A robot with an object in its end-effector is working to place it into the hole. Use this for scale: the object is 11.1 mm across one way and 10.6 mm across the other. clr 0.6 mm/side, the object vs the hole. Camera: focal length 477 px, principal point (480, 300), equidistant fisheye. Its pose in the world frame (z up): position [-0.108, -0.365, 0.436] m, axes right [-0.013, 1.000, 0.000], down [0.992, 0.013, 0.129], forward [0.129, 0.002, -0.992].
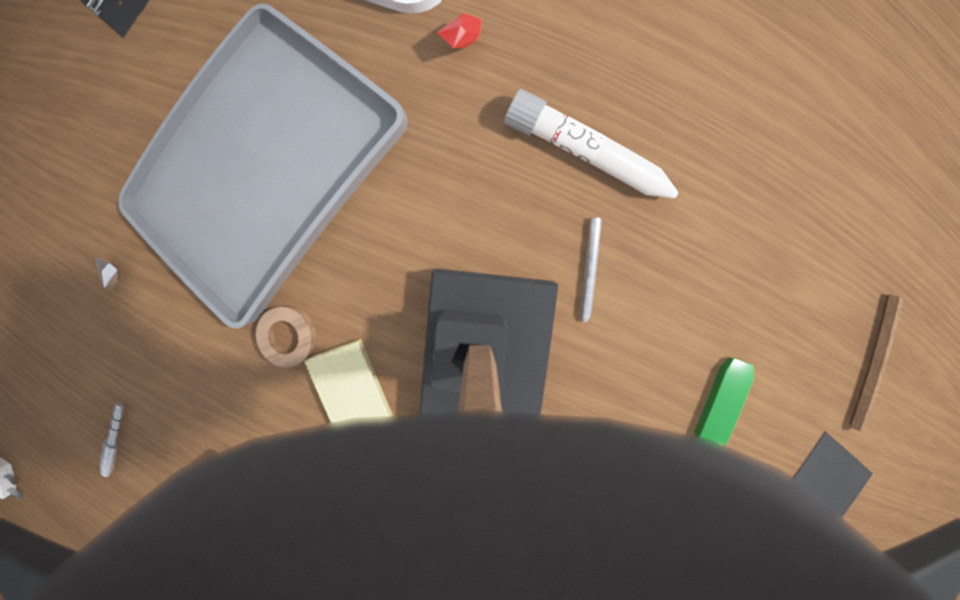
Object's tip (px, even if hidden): (480, 358)
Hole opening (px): (468, 358)
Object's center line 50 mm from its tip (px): (480, 407)
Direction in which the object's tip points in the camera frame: [0.00, -0.13, 0.99]
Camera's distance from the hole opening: 17.0 cm
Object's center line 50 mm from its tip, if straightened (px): (480, 407)
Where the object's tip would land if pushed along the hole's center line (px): (480, 356)

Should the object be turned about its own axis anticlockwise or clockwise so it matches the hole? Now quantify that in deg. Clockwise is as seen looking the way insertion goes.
Clockwise, 6.1°

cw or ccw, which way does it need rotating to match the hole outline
cw

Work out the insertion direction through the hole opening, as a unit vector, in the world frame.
[0.00, 0.00, -1.00]

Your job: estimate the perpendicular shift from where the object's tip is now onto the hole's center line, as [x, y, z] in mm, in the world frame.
[0.8, -4.0, 0.0]

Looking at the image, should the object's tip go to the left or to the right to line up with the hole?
Left

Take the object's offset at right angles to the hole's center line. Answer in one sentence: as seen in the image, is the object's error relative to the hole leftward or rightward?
Its error is rightward.

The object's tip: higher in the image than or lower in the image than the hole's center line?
Higher

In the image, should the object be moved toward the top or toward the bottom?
Bottom
